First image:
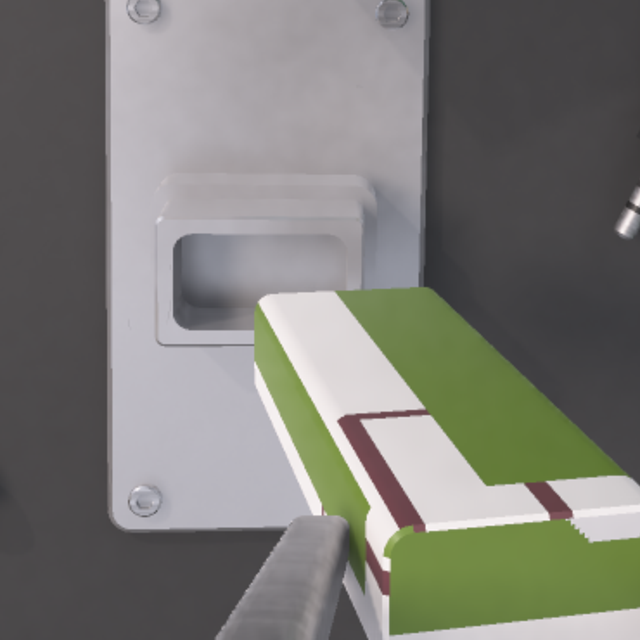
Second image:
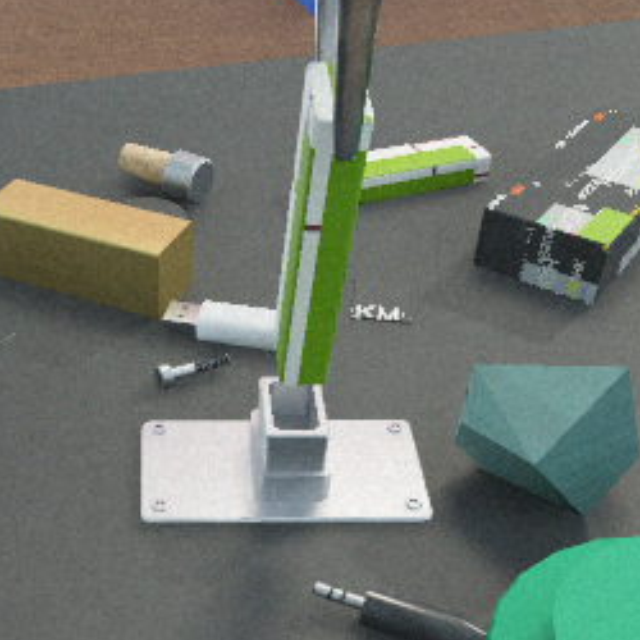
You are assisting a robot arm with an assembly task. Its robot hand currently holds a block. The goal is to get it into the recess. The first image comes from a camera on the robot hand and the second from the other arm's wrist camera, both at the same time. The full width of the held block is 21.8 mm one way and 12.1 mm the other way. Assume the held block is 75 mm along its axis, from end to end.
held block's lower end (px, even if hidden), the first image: (348,340)
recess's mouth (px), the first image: (260,282)
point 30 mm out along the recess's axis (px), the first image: (248,343)
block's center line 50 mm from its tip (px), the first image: (449,481)
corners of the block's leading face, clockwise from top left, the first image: (257,297), (435,288), (434,381), (257,393)
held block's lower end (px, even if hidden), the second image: (299,356)
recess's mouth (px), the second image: (293,405)
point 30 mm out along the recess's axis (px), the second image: (302,313)
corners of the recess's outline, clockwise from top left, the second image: (267,381), (312,381), (320,429), (273,430)
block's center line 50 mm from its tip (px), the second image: (324,193)
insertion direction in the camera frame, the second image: [-0.01, 0.72, 0.69]
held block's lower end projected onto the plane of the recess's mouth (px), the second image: (292,429)
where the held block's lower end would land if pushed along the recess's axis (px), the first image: (345,291)
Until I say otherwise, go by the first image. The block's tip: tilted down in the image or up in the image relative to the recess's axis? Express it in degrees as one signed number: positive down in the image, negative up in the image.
1
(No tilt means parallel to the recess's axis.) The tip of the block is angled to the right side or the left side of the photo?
It is angled to the left side.
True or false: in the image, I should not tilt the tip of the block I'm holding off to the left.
True
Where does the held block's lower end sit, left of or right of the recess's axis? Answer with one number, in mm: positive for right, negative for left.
11.1
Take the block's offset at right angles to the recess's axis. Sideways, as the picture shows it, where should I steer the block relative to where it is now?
Further left
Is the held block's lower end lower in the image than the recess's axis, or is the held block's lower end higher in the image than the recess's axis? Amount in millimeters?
lower, 1.6 mm
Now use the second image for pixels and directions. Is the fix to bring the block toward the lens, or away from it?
Away from the lens, 11.2 mm.
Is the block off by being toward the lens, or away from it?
Toward the lens, 11.2 mm.
